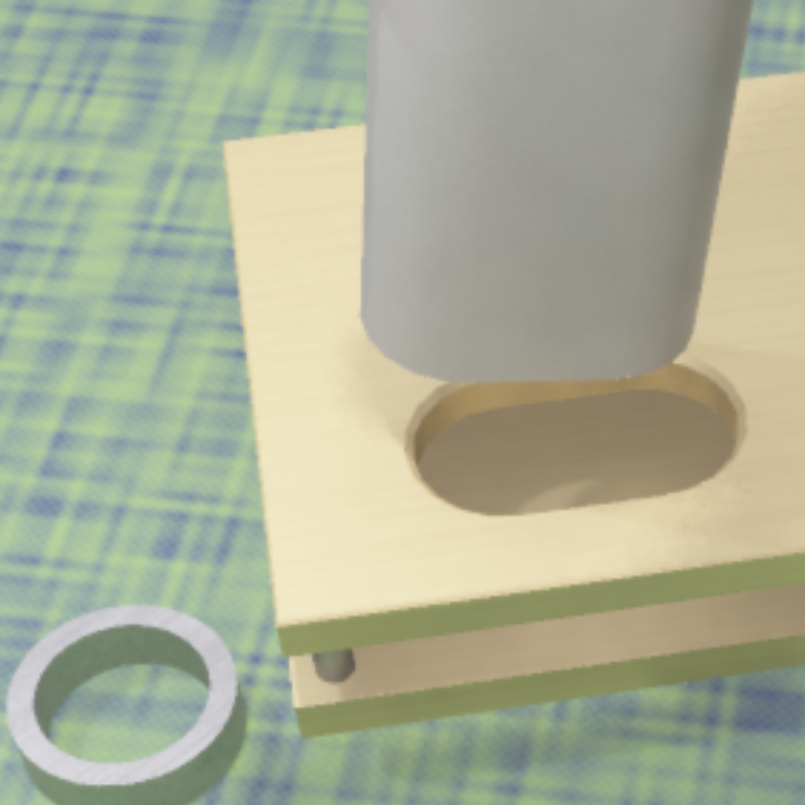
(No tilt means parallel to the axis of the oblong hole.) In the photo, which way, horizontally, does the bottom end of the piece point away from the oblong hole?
Left
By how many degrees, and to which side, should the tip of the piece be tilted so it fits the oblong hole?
7.7° to the right
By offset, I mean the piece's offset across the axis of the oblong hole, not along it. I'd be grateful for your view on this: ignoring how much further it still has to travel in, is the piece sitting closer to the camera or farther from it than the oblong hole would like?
farther
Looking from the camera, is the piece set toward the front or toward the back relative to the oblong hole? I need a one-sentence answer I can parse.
It is set toward the back.
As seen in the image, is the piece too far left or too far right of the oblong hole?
Too far left
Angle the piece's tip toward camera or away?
away
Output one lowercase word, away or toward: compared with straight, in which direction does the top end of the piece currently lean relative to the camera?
away
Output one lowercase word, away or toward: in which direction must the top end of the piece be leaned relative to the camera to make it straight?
toward
